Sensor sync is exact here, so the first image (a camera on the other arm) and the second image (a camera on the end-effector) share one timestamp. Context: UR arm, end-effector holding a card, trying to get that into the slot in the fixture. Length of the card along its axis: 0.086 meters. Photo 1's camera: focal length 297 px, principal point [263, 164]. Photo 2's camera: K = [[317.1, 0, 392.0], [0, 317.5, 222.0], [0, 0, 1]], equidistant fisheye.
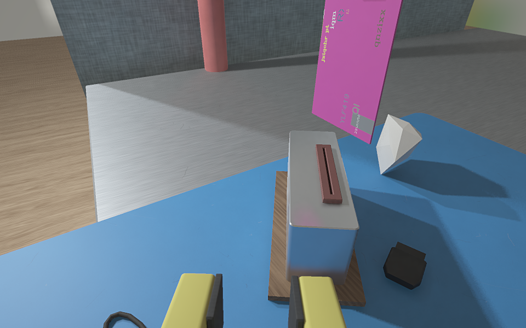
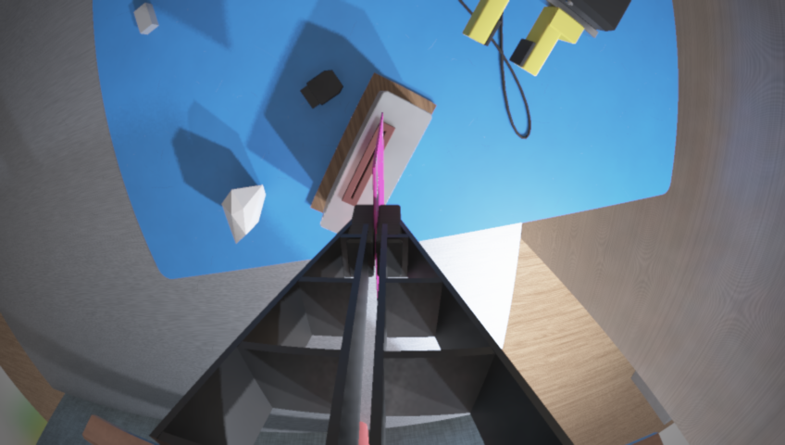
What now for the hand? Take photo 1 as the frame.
Tilt the card's rear end 8.7 degrees nearer to the camera, pivoting on its tip. Twist it 27.6 degrees clockwise, as seen from its rear end. Shift the card 2.2 mm to the left and 15.9 mm further from the camera. Then guide it straight in.
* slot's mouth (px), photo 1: [327, 168]
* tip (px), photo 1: [337, 126]
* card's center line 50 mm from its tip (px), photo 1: [353, 31]
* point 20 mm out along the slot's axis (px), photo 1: [331, 143]
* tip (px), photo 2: [382, 158]
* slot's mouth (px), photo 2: [367, 165]
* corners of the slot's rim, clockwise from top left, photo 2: [383, 131], [385, 132], [352, 197], [351, 196]
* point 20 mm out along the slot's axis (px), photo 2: [368, 172]
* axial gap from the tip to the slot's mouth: 40.7 mm
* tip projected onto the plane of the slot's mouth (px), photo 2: [378, 145]
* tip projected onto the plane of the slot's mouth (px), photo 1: [328, 182]
